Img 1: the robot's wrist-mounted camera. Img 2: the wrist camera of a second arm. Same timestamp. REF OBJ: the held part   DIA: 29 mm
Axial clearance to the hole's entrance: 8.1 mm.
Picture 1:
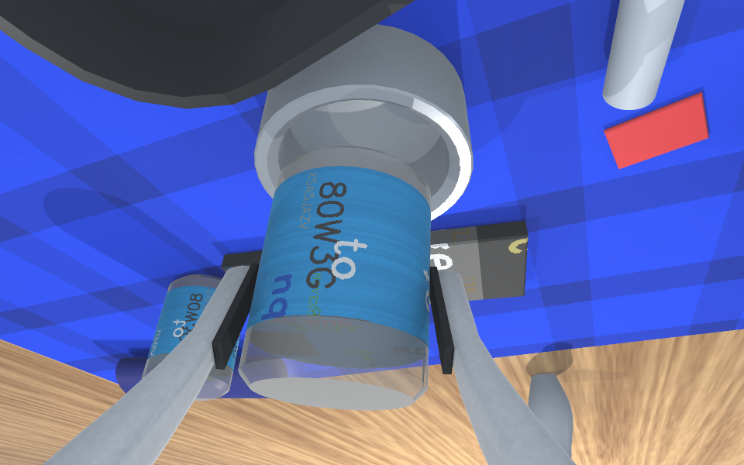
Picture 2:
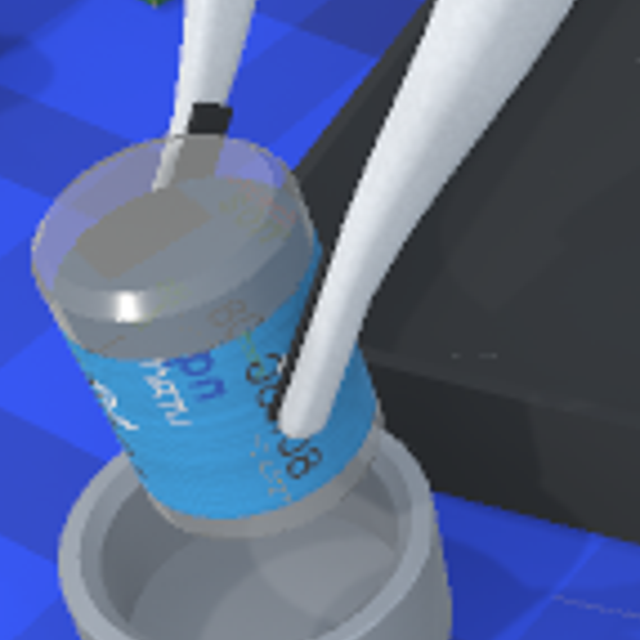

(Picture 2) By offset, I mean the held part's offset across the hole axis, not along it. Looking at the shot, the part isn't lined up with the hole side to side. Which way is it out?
Right

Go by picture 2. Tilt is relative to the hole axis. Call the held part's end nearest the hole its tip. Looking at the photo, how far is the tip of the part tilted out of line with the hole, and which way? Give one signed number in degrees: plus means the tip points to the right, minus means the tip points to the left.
7°

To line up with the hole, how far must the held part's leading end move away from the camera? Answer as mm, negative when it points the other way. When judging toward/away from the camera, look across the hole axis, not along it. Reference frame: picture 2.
-3

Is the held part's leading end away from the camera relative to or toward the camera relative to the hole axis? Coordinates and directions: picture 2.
Away
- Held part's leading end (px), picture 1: (354, 187)
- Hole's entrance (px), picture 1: (363, 174)
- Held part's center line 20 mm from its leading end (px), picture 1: (344, 284)
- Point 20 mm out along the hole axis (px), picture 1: (360, 255)
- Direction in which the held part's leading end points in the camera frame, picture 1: [0.07, -0.87, 0.48]
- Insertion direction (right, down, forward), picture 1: [0.02, -0.82, 0.57]
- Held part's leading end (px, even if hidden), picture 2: (268, 457)
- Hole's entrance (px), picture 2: (247, 529)
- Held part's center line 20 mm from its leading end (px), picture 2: (214, 337)
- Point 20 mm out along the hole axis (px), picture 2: (213, 412)
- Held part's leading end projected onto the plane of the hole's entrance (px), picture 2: (281, 503)
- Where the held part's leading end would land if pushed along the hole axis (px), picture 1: (356, 156)

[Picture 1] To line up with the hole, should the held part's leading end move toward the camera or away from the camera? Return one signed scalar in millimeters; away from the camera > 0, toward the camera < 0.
5
